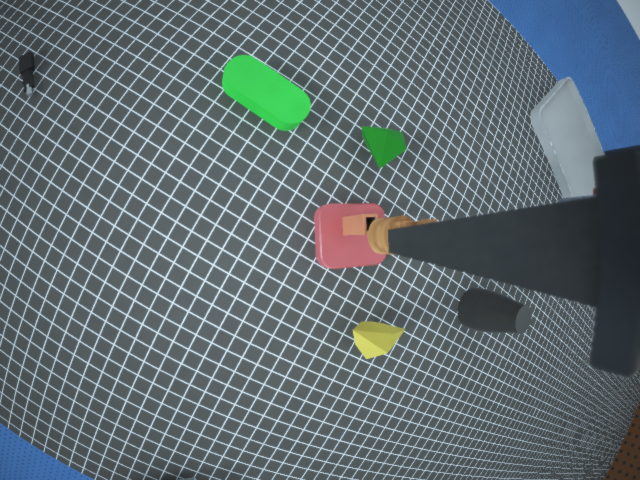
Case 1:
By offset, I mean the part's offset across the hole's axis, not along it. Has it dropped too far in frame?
Yes
